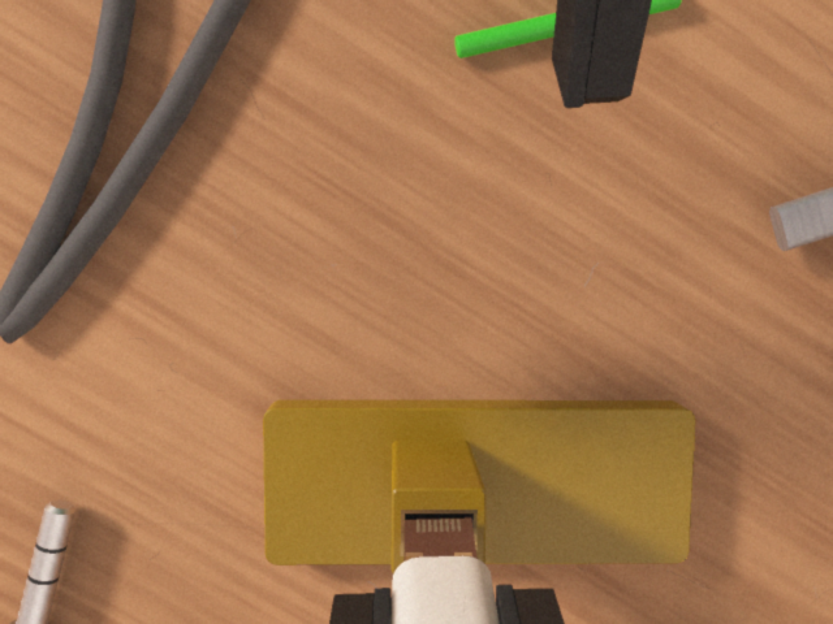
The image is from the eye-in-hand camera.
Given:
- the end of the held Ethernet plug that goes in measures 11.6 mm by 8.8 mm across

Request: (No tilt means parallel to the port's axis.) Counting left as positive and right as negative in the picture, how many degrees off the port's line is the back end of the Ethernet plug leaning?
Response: 2.3°

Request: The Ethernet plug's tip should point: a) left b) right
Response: a

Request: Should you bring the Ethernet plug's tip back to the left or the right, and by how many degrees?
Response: The left, 2.3°

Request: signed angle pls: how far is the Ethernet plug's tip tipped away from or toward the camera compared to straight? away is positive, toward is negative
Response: -10.6°

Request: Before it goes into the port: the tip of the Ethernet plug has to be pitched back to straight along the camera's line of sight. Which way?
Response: Away from the lens

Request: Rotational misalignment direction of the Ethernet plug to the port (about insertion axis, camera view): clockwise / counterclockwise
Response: counterclockwise

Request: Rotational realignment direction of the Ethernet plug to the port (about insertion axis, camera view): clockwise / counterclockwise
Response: clockwise
